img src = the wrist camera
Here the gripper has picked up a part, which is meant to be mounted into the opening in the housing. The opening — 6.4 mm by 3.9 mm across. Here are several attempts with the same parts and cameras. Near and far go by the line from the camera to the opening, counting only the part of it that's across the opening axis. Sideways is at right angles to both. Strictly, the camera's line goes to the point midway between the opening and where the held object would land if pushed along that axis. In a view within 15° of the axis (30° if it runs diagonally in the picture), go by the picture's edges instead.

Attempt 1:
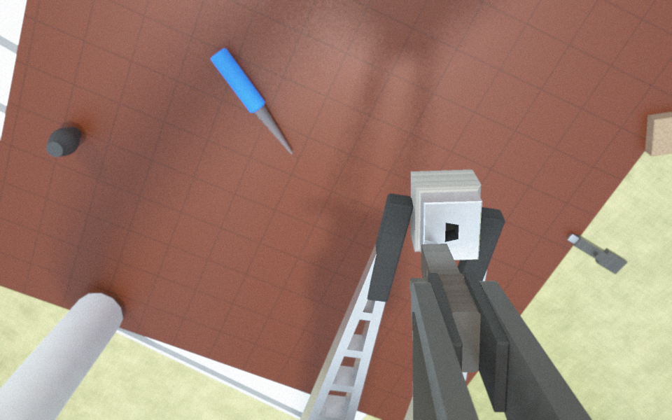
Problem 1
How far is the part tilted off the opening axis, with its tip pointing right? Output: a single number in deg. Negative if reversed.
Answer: -2
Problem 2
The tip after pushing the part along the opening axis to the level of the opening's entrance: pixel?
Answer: (430,246)

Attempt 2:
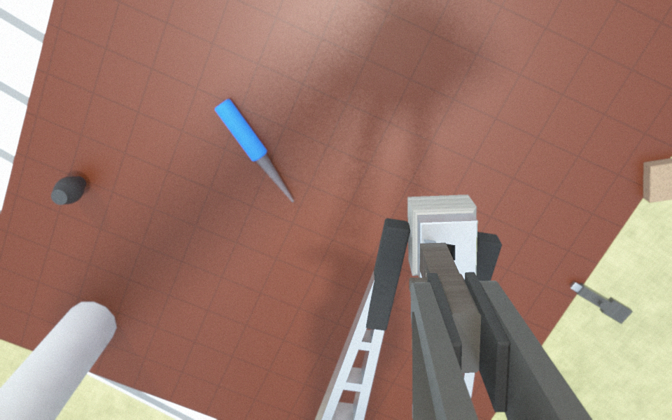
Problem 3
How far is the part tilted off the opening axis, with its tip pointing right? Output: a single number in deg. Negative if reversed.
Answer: 0
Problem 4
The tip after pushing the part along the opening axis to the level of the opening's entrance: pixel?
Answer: (429,247)

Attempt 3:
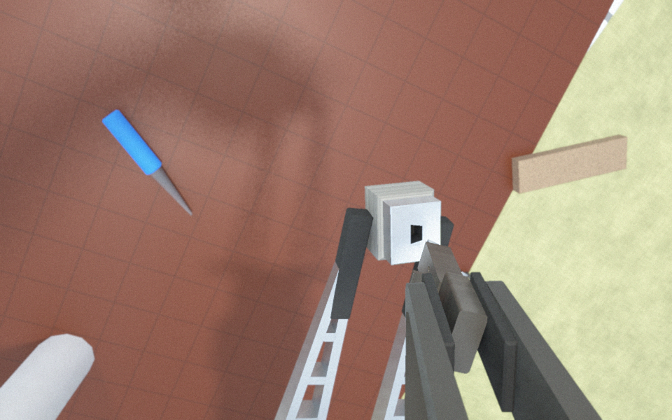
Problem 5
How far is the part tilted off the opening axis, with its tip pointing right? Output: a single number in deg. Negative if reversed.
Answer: 15
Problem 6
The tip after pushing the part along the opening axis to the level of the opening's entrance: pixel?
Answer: (416,237)

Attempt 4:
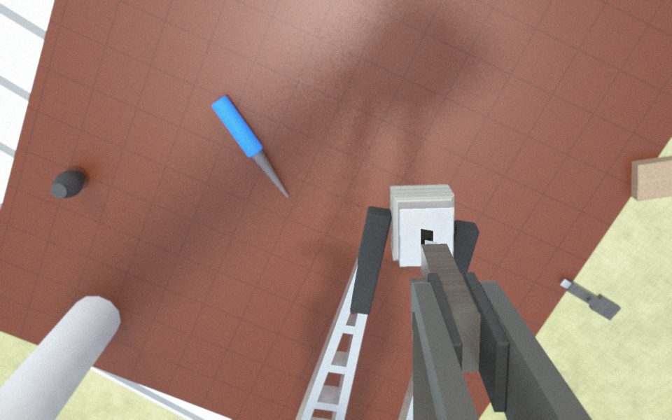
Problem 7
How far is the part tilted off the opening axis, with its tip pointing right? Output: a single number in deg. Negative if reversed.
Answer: 0
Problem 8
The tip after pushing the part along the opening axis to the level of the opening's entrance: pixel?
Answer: (426,238)

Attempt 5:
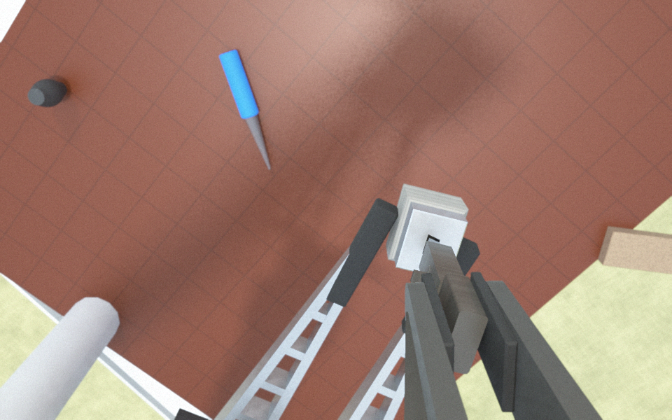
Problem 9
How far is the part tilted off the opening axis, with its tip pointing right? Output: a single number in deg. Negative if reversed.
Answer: 0
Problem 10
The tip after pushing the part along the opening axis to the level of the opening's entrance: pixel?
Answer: (431,245)

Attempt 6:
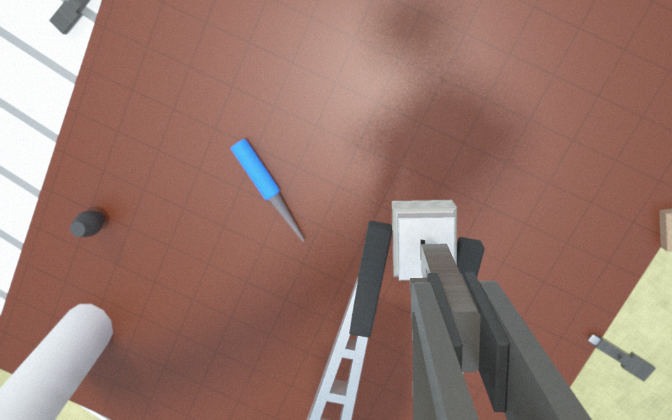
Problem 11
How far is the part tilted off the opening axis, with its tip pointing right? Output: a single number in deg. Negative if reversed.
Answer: -3
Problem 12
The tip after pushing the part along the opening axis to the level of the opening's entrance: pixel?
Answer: (430,248)

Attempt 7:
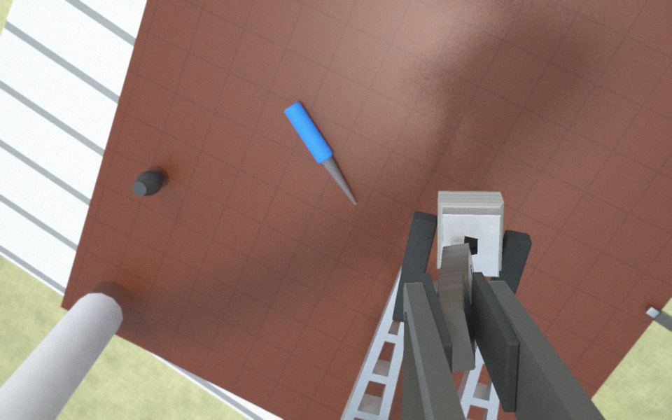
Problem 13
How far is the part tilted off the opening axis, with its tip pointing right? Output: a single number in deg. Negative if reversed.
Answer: 2
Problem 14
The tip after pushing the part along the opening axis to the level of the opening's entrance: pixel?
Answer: (458,248)

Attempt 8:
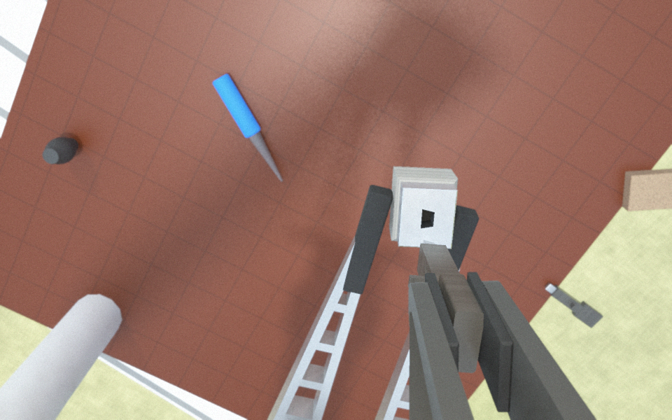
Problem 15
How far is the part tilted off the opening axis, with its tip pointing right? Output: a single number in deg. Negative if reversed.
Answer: -1
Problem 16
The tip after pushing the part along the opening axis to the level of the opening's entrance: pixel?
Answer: (423,237)
